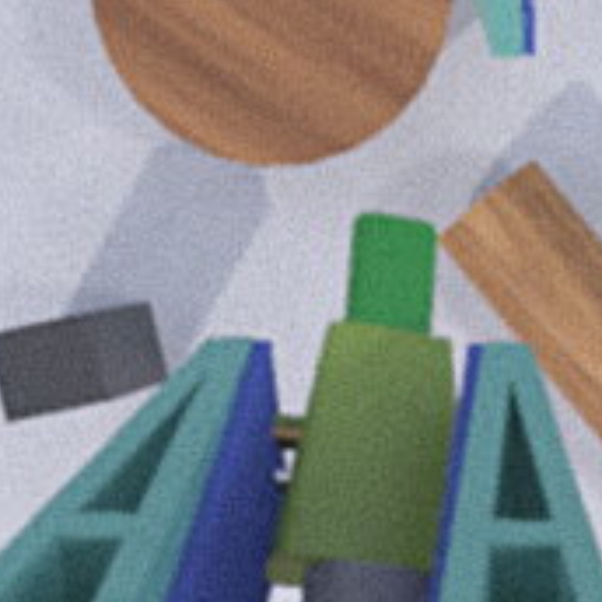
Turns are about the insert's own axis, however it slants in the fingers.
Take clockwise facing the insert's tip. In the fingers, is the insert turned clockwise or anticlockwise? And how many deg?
anticlockwise, 18°
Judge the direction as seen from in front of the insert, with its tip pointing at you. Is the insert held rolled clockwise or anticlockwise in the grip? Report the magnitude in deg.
anticlockwise, 18°
